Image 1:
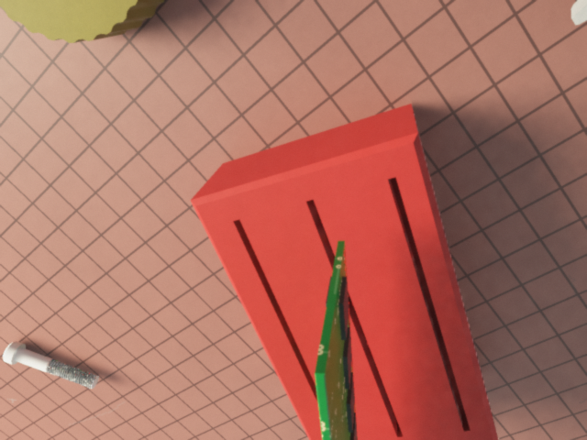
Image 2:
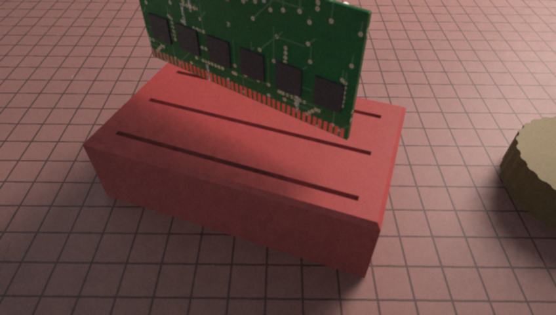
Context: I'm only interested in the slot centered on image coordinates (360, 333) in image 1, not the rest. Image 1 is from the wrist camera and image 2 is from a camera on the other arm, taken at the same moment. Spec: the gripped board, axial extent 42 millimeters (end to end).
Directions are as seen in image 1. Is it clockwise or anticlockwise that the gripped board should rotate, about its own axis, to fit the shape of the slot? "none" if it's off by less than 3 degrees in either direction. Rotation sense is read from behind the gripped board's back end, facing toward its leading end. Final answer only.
Anticlockwise
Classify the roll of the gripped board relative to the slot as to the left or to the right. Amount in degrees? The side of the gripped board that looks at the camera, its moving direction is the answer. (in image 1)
Right, 14.5 degrees
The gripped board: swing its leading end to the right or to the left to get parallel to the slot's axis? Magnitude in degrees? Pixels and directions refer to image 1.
0.0 degrees
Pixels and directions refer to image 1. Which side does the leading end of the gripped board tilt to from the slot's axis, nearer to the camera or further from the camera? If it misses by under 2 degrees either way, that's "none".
none
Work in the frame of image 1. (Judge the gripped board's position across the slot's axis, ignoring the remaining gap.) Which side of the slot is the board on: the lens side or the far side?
the far side
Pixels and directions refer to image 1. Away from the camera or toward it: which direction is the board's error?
Away from the camera.
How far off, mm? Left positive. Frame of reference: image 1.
1.8 mm
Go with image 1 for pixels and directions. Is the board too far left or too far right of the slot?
left
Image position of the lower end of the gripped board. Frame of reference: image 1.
(350, 377)
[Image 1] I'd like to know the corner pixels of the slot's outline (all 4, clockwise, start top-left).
(308, 207), (315, 205), (402, 433), (395, 433)
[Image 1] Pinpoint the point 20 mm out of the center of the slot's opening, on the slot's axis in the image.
(357, 388)
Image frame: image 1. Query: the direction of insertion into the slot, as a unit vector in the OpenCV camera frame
[0.18, -0.46, 0.87]
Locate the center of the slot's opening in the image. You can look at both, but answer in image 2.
(252, 124)
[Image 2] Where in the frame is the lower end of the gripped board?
(239, 92)
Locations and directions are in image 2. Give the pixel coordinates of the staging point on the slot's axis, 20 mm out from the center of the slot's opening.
(249, 78)
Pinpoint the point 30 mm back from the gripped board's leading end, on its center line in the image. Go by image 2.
(233, 11)
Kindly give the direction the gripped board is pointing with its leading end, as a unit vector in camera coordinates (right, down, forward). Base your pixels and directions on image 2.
[-0.01, 0.70, 0.71]
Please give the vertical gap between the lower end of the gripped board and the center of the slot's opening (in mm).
9.9 mm
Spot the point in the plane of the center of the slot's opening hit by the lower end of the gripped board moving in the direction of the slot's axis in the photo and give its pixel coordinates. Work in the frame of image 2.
(241, 113)
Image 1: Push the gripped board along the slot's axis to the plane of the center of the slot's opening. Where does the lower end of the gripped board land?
(352, 352)
